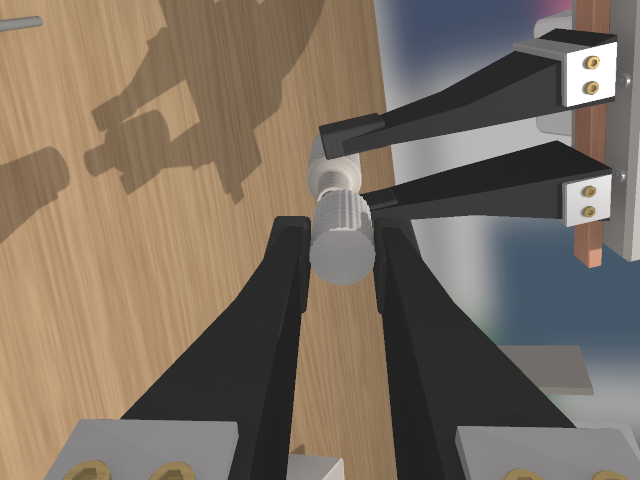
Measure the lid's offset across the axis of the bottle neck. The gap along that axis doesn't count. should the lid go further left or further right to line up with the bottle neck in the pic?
further left
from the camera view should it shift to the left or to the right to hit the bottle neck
to the left
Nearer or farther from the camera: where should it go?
farther
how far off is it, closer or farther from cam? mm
closer, 5.1 mm
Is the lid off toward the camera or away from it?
toward
